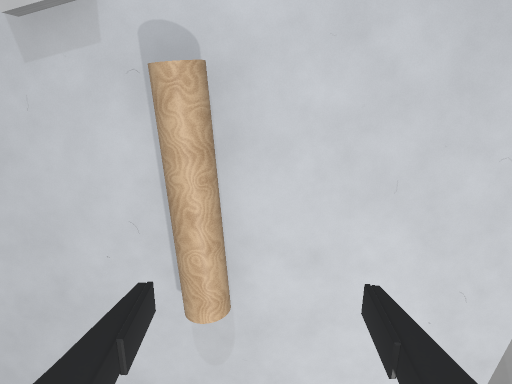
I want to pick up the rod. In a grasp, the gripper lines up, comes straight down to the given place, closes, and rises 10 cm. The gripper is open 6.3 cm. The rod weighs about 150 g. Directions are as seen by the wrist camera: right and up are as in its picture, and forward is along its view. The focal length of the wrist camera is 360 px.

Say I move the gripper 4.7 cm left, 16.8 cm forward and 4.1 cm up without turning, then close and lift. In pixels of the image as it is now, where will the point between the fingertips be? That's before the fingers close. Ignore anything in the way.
(196, 179)

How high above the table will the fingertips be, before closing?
1.6 cm

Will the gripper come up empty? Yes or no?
No
